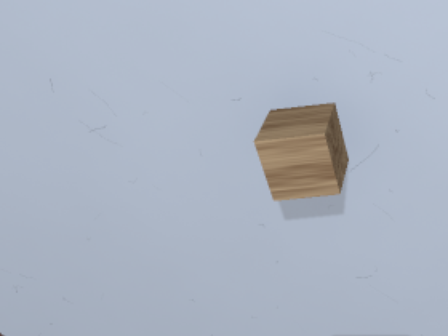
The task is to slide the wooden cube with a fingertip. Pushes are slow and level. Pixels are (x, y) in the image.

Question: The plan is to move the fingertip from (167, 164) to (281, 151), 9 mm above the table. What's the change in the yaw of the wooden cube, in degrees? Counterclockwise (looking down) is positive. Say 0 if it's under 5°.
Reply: 0
